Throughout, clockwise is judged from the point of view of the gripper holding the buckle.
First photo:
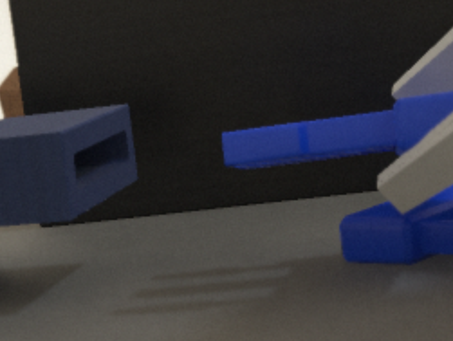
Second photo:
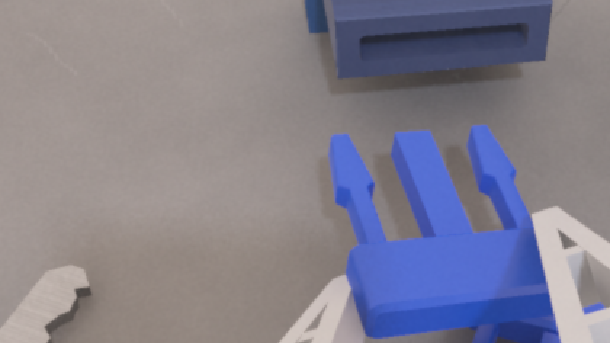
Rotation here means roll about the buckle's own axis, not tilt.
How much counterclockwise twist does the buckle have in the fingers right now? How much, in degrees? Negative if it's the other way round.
-27
